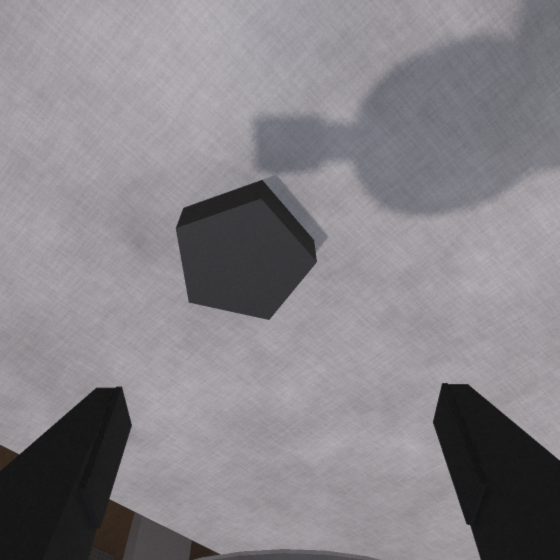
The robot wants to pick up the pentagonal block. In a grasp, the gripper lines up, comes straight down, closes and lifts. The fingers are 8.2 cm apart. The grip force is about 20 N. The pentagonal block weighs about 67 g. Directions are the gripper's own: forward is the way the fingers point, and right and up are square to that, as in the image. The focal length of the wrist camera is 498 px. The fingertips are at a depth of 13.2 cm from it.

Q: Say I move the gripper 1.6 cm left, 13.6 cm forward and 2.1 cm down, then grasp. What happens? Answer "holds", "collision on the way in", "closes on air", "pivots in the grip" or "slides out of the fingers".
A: holds

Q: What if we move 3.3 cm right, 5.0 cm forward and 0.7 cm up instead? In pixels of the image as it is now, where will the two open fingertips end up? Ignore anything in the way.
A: (258, 278) and (498, 275)

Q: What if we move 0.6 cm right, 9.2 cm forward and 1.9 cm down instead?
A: (201, 275) and (387, 273)

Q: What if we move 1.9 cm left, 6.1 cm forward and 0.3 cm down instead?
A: (119, 286) and (340, 284)

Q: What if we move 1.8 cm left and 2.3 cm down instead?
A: (80, 460) and (362, 457)

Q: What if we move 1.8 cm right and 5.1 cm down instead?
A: (210, 514) and (465, 512)
